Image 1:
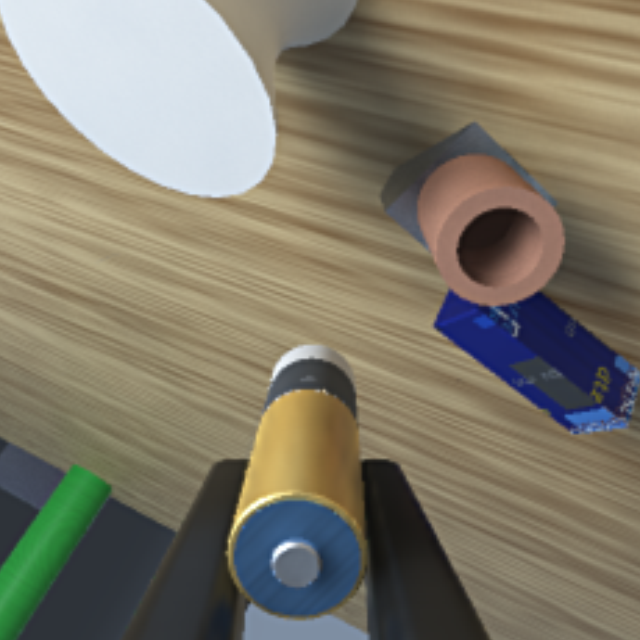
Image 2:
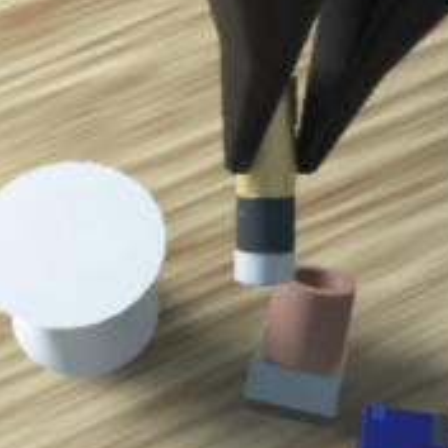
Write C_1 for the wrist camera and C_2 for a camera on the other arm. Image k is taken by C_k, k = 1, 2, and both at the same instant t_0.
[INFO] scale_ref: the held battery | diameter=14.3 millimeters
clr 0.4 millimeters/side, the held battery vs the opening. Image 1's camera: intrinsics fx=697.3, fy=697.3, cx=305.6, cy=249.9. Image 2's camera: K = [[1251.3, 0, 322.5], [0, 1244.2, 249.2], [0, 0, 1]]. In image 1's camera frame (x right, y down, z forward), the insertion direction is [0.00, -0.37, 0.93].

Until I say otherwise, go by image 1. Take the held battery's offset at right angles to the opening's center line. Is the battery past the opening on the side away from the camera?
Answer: Yes
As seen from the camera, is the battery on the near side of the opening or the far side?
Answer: far
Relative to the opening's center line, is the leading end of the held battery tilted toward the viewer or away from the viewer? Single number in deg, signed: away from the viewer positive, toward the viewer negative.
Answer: 12
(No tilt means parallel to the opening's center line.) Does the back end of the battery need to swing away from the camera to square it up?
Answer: Yes
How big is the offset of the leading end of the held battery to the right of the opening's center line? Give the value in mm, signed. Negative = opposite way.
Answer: -37.3
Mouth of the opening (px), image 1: (500, 248)
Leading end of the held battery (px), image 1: (313, 383)
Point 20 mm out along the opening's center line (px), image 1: (534, 298)
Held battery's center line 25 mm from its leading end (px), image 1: (307, 448)
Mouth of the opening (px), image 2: (317, 278)
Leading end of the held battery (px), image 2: (264, 280)
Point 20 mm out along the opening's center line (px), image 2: (330, 210)
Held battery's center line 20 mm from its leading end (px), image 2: (266, 198)
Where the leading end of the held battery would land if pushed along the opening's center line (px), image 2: (257, 318)
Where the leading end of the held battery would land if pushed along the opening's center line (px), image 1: (312, 353)
